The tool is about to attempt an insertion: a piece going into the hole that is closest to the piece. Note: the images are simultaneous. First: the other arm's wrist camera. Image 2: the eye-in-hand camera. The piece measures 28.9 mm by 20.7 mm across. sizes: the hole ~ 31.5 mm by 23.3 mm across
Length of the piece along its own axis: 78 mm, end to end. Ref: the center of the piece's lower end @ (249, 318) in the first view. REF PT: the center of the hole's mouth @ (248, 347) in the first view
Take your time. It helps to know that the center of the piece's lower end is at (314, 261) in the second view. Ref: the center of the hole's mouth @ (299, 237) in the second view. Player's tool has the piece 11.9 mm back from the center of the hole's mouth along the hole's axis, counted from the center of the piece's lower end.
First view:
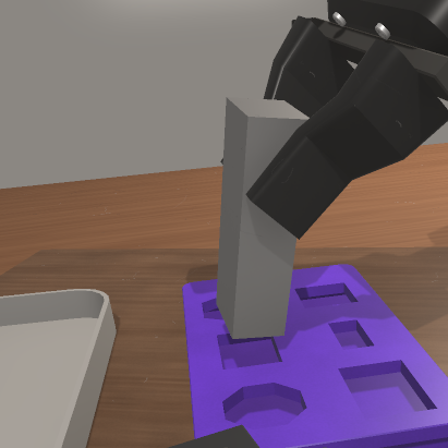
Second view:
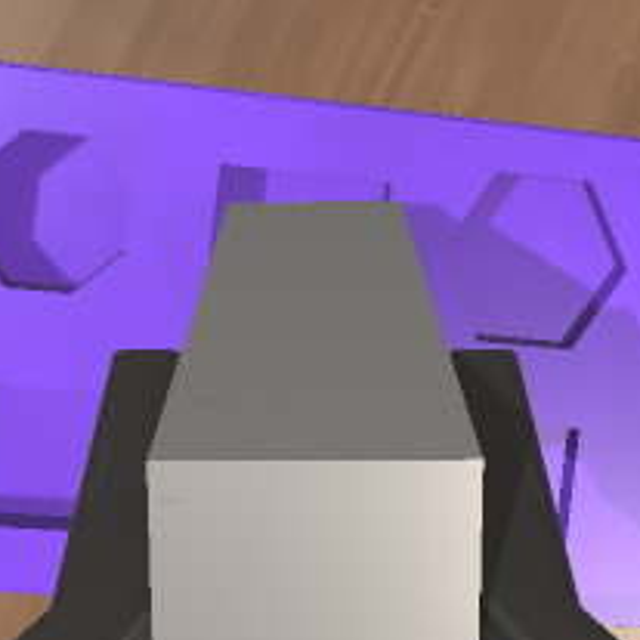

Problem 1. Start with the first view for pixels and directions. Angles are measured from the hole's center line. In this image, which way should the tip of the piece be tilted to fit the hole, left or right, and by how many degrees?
Right, 9 degrees

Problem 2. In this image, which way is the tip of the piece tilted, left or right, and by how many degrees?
Left, 9 degrees

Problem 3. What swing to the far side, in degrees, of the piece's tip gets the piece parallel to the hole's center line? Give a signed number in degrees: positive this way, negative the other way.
-5

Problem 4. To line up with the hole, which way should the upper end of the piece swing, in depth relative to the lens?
Away from the lens

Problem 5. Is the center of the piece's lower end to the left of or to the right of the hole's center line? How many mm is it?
1.5 mm right

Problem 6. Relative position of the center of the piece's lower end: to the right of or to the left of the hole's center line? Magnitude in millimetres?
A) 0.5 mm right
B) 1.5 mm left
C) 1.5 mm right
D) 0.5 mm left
C

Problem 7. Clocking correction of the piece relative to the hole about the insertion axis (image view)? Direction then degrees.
CW 8 deg

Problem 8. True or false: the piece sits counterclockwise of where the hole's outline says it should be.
True.

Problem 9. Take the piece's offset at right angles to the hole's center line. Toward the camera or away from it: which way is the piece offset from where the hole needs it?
Away

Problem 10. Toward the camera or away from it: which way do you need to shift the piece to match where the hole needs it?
Toward
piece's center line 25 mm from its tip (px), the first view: (254, 260)
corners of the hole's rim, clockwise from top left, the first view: (216, 335), (270, 328), (282, 361), (223, 369)
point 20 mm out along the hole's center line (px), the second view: (312, 260)
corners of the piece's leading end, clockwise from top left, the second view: (228, 201), (400, 201), (399, 318), (230, 319)
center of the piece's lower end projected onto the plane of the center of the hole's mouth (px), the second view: (306, 247)
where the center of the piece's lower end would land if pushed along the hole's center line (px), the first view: (251, 345)
